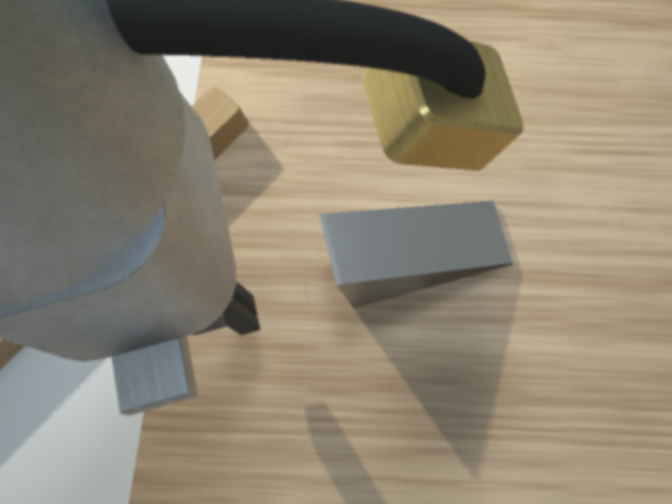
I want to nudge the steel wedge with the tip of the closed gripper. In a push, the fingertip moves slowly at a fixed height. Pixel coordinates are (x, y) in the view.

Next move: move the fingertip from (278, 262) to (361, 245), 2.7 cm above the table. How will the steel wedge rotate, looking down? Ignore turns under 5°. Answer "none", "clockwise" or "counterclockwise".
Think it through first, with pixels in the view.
In the view, it goes mostly right.
The center of mass is at (399, 251). Projected to the push's height, it's at (394, 240).
The push's line passes through the center of mass.
Pushing right, through the center of mass, slides it with almost no turn.
Answer: none
